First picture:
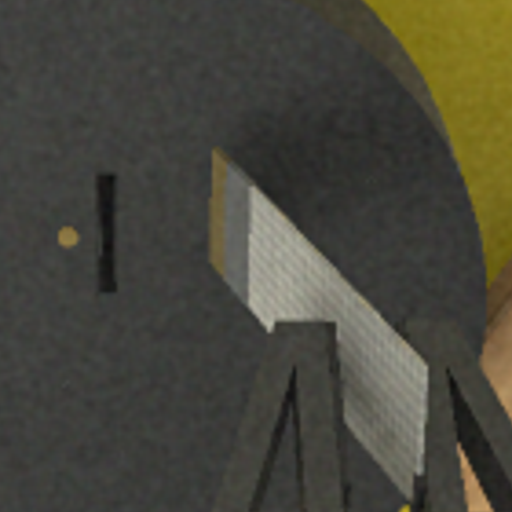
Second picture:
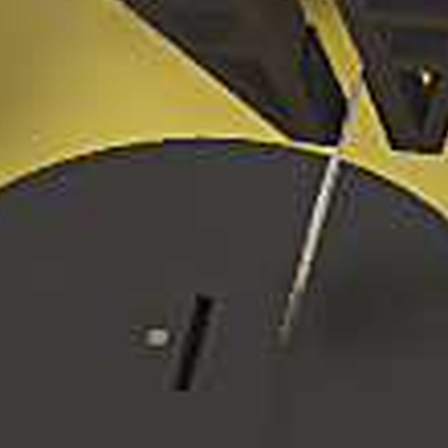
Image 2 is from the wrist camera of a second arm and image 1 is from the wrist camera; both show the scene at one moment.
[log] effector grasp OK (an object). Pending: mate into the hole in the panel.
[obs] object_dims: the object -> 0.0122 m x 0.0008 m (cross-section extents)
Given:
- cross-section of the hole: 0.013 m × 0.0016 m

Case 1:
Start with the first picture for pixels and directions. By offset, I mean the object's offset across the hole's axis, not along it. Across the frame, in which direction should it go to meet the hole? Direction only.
left
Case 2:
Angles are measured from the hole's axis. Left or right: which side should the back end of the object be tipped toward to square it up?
Left
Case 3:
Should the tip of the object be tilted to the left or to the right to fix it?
The tip should be tilted to the right.
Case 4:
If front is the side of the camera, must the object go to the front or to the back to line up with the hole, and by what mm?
To the back, 4.6 mm.
